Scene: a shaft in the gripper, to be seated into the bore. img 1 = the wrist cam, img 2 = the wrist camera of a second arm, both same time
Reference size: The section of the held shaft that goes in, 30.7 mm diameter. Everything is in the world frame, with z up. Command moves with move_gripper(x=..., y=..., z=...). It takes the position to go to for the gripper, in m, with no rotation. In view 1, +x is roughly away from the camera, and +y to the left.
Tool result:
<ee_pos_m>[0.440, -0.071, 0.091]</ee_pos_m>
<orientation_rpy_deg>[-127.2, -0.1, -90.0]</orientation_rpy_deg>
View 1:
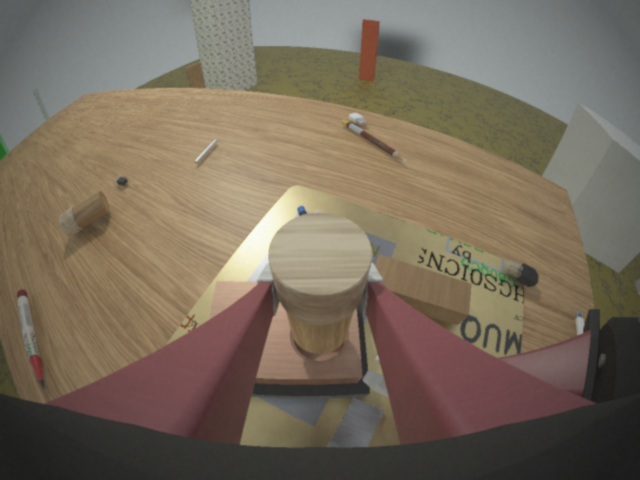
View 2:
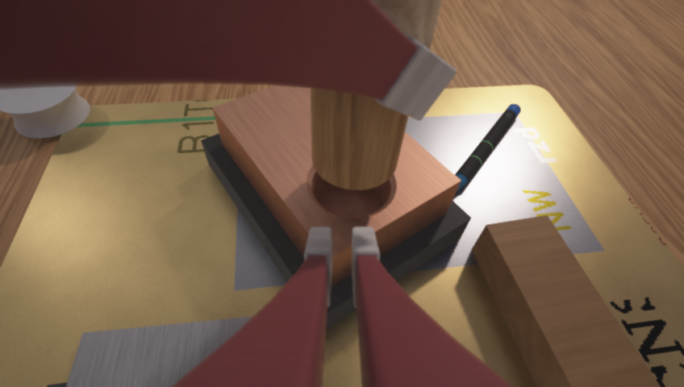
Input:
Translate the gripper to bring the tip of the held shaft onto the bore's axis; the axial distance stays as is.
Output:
move_gripper(x=0.440, y=-0.071, z=0.091)
